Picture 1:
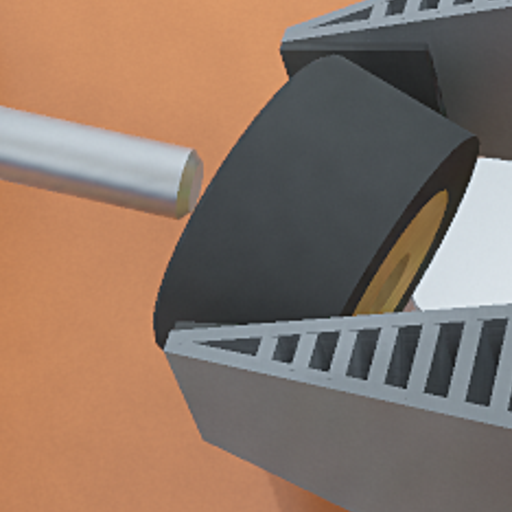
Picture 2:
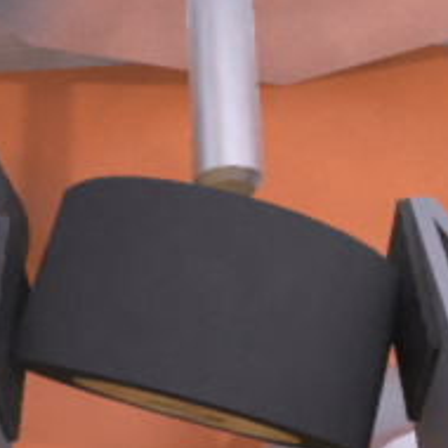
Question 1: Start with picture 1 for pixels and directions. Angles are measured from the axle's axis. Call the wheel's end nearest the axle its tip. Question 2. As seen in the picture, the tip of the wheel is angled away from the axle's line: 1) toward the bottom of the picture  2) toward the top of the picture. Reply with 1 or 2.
2
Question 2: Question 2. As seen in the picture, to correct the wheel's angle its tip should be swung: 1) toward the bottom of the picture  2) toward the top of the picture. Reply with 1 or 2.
1
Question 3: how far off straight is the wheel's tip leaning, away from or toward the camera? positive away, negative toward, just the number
+5°
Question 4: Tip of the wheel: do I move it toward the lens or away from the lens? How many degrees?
Toward the lens, 5°
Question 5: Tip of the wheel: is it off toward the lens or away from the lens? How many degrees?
Away from the lens, 5°
